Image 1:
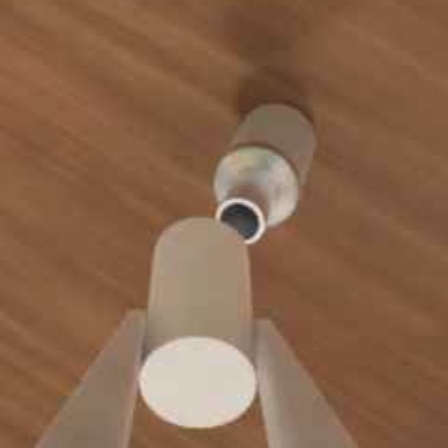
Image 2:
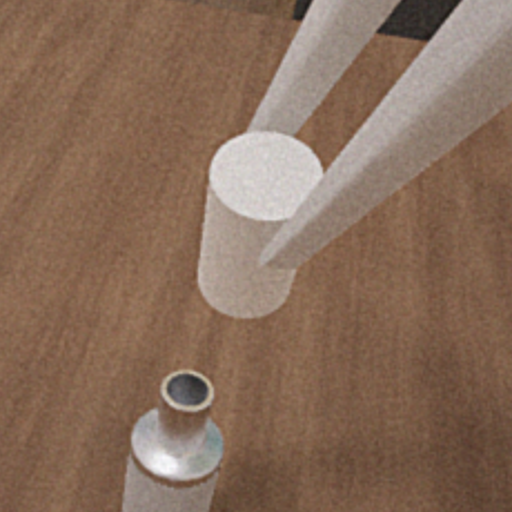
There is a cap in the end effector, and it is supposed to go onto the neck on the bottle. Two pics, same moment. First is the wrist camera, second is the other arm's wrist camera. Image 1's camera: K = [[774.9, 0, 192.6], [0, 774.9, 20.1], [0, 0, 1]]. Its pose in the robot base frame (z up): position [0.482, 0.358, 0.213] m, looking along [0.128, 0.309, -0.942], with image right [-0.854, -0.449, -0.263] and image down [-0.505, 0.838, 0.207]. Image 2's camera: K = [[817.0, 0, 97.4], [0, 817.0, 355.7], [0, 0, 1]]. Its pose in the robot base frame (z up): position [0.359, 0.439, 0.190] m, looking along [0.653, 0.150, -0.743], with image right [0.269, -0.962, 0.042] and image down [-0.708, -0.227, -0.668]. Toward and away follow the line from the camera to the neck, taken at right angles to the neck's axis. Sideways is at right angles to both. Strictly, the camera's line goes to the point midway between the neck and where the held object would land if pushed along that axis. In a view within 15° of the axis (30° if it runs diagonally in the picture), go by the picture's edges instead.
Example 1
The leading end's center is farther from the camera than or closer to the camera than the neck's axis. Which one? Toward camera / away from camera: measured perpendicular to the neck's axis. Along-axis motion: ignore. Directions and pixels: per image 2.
farther

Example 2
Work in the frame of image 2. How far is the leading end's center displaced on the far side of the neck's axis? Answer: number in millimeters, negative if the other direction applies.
4.3

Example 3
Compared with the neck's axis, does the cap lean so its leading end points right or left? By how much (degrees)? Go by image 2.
right, 1.1°

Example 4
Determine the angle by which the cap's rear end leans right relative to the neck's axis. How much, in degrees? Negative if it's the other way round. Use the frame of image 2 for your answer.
-1.1

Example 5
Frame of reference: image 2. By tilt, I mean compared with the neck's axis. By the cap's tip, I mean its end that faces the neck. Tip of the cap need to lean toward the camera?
Yes

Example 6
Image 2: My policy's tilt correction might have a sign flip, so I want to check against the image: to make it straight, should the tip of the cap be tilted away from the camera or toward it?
The tip should be tilted toward the camera.

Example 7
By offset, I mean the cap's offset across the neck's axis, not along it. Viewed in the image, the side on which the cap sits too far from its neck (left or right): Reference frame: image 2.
Right

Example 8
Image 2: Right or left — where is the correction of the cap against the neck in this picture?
Left

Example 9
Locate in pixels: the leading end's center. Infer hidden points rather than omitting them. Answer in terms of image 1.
x=201, y=256

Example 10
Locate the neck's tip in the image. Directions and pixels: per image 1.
x=239, y=221

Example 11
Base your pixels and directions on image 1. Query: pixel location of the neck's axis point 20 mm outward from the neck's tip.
x=218, y=267

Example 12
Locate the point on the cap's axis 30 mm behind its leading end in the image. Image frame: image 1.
x=197, y=382

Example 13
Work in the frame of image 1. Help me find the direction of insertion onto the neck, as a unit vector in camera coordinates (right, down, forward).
[0.26, -0.21, 0.94]

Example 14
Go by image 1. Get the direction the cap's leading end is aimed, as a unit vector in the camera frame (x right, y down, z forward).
[0.03, -0.35, 0.94]

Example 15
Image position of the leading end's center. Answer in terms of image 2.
x=244, y=278

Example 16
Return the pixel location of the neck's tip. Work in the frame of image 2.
x=187, y=389

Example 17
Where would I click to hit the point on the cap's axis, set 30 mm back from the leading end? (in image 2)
x=266, y=175

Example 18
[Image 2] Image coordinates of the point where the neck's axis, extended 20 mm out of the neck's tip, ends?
x=200, y=324

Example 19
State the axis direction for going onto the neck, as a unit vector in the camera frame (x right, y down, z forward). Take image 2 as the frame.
[-0.04, 0.67, 0.74]

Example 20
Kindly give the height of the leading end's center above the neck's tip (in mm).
29.8 mm

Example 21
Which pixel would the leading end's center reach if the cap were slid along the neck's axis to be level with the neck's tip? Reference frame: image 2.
x=219, y=380

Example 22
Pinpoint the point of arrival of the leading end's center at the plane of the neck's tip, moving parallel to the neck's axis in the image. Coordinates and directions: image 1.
x=235, y=189

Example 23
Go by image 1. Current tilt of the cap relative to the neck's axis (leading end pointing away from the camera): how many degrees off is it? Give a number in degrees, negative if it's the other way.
-2.1

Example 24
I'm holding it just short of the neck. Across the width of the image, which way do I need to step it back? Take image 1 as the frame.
To the right.

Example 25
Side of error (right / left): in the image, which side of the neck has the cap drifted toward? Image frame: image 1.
Left
